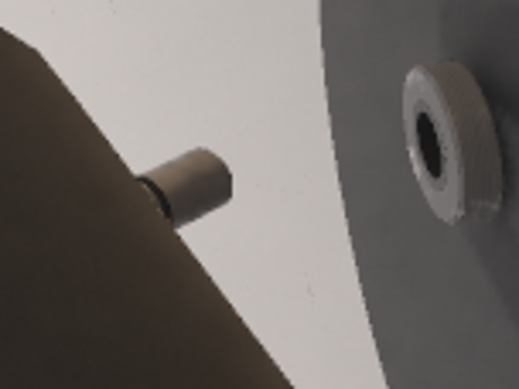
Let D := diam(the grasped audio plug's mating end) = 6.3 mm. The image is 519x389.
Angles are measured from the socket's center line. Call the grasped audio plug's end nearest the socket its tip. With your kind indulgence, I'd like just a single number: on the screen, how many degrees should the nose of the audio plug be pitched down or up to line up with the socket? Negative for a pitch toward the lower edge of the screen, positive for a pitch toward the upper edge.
-15°
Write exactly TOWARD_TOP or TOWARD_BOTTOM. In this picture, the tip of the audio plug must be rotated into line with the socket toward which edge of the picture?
TOWARD_BOTTOM
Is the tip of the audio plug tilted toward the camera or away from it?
away
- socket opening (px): (429, 145)
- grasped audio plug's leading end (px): (216, 173)
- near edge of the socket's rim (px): (440, 143)
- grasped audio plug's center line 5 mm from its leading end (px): (179, 191)
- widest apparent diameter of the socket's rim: 69 px
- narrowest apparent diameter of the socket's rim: 20 px
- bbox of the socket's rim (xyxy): [417, 111, 442, 179]
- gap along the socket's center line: 20.8 mm
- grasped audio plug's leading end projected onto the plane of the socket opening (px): (426, 144)
